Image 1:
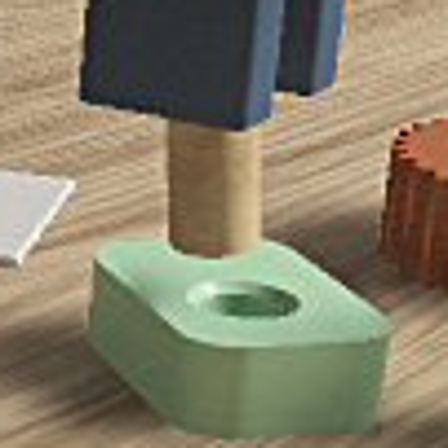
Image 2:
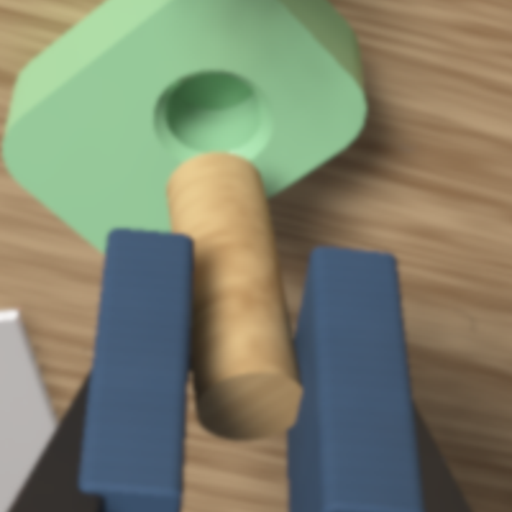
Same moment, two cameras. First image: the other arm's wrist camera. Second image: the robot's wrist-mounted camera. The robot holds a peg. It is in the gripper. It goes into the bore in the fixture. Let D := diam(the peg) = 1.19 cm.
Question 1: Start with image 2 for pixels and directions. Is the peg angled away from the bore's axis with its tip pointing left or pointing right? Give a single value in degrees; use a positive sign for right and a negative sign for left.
-8
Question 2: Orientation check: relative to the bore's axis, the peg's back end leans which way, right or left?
Right
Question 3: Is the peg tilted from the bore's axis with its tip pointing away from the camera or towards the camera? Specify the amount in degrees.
5 degrees towards
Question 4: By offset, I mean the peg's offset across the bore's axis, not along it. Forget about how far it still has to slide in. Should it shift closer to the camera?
Yes
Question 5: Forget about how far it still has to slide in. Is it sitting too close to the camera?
No
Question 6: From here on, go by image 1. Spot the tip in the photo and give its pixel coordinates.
[214, 240]
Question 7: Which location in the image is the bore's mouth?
[244, 299]
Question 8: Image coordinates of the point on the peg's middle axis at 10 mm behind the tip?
[213, 169]
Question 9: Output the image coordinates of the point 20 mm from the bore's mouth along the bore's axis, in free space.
[260, 153]
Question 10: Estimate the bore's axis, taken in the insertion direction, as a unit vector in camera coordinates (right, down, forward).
[-0.05, 0.92, 0.39]
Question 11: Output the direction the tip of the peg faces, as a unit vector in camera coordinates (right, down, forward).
[0.08, 0.88, 0.47]
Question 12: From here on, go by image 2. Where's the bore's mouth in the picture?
[213, 121]
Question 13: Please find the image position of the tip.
[214, 188]
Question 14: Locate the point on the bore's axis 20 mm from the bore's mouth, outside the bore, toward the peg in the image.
[209, 224]
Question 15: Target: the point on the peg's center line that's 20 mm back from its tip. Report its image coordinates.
[234, 309]
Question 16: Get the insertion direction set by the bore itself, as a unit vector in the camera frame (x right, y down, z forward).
[0.02, -0.69, 0.72]
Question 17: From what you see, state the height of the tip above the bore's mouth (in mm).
7.5
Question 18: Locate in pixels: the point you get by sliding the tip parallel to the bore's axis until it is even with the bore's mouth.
[215, 152]
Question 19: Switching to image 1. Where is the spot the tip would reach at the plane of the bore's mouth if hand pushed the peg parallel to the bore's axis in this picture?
[209, 293]
